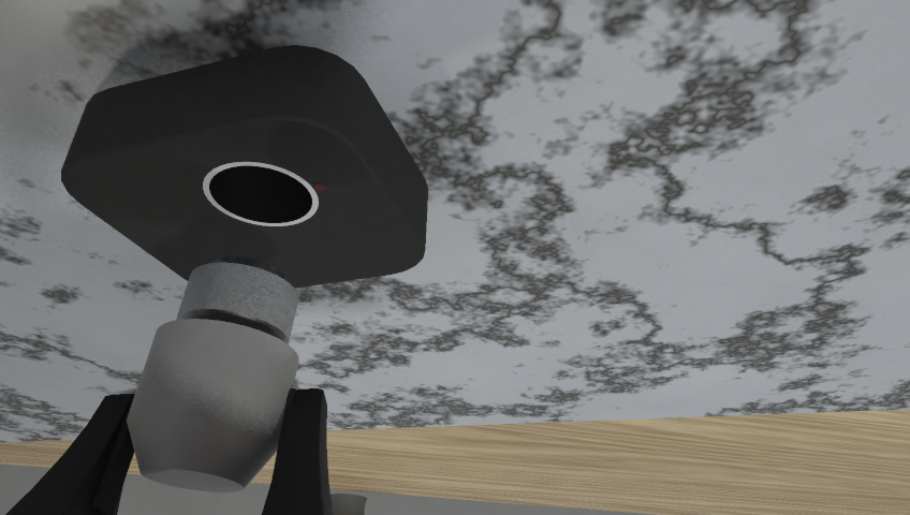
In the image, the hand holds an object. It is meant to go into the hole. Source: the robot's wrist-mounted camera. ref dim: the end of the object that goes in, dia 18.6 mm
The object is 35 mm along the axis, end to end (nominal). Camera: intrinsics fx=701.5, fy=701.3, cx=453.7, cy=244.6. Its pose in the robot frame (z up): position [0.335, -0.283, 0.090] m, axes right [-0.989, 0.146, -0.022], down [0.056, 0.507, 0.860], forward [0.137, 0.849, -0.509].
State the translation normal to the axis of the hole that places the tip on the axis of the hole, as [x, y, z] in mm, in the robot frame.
[0.1, -0.8, 0.0]
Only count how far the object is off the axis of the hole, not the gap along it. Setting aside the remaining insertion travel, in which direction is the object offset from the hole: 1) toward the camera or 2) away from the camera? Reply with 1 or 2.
2
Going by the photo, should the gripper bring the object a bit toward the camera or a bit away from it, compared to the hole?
A bit toward the camera, 0.7 mm.
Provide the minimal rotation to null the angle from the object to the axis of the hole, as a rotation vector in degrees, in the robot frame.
[-1, -4, 0]
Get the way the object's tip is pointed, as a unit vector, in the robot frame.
[-0.06, 0.02, -1.00]
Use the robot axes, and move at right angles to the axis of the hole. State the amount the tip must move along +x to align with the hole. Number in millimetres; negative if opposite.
0.1
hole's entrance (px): (261, 196)
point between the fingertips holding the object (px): (218, 397)
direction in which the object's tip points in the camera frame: [0.09, -0.85, 0.51]
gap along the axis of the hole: 16.3 mm
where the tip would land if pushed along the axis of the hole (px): (263, 198)
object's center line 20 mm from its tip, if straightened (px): (227, 384)
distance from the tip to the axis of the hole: 0.8 mm
